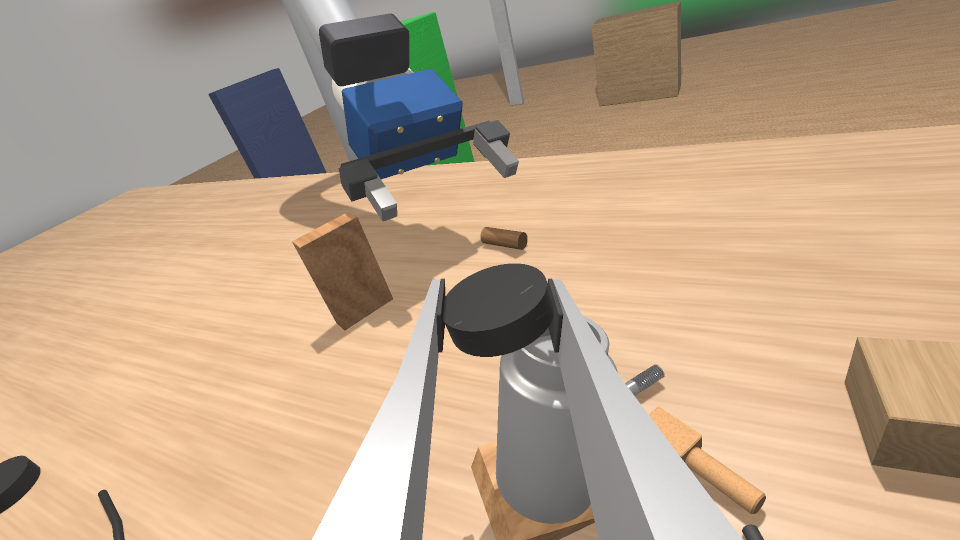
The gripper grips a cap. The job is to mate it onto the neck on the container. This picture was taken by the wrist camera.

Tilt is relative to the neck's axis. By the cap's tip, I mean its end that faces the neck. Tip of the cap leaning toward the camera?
No
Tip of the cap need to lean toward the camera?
Yes
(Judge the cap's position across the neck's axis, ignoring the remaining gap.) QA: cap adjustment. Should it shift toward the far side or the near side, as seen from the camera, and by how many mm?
Far side, 5.1 mm
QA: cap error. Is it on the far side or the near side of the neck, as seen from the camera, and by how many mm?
Near side, 5.1 mm
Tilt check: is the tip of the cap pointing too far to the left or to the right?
right
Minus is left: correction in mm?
22.1 mm
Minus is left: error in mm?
-22.1 mm
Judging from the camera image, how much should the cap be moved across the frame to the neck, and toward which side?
22.1 mm toward the right
